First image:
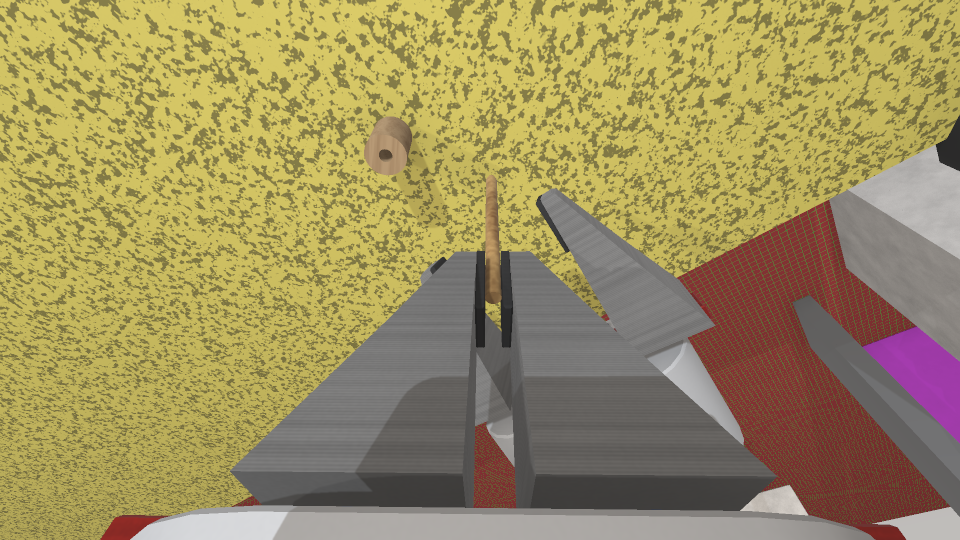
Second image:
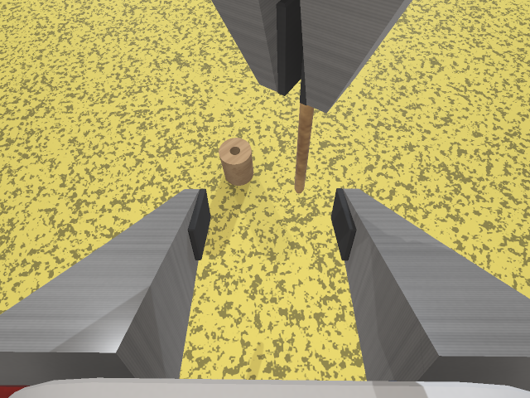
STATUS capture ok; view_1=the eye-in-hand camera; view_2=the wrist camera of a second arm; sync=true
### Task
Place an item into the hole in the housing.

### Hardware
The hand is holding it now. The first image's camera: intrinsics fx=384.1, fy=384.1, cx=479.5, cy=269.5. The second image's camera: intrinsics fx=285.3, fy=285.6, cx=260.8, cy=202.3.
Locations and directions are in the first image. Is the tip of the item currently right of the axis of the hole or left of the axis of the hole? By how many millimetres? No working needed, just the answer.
Right, 43.5 mm
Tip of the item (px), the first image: (491, 178)
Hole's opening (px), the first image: (385, 155)
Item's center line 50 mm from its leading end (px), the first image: (492, 251)
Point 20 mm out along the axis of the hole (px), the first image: (377, 177)
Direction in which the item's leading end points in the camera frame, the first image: [0.02, -0.63, 0.77]
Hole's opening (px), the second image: (235, 150)
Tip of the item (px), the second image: (299, 191)
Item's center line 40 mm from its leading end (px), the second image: (304, 127)
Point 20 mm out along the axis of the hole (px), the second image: (230, 124)
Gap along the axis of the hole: 9.8 mm
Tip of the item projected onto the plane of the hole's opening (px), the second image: (297, 200)
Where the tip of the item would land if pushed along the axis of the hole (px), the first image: (489, 167)
